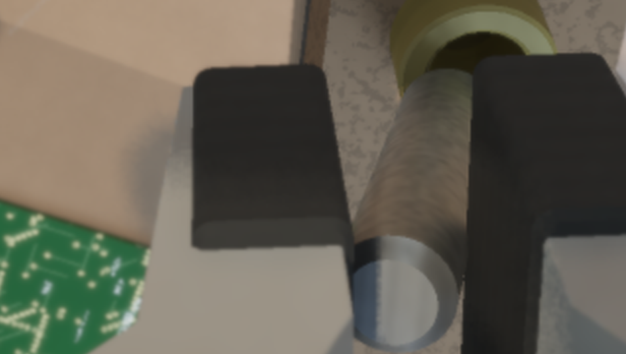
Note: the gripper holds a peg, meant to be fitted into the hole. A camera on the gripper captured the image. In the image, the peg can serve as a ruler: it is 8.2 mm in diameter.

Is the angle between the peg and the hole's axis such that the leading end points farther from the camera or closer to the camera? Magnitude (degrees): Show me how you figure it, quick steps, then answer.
Leading end at (449, 110)
30 mm back along its center line: (406, 250)
If it were straight, that would be at (509, 342)
The difference has a component of 97.6 px closer to the camera
At about 11.22 px/mm, that's 97.6 / 11.22 = 8.7 mm
Its tail end leans asin(8.7 / 30) = 17° that way, so its leading end points farther from the camera
Answer: farther, 17 degrees
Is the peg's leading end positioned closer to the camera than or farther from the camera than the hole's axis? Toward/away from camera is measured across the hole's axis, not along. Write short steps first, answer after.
Leading end at (449, 110), hole at (479, 78)
Gap along the axis ≈ 1.1 mm
Pushed straight in, it lands at (447, 103)
Its miss has a component of 15.4 px farther from the camera
Scale that way ≈ 9.7 px/mm
Offset = 15.4 / 9.7 = 1.6 mm
Answer: farther
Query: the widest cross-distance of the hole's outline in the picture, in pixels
103 px
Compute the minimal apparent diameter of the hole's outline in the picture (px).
85 px
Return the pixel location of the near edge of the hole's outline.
(468, 36)
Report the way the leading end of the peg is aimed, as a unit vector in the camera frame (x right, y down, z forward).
[0.25, -0.32, 0.91]
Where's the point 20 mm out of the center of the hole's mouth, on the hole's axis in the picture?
(521, 217)
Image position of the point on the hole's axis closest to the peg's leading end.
(481, 85)
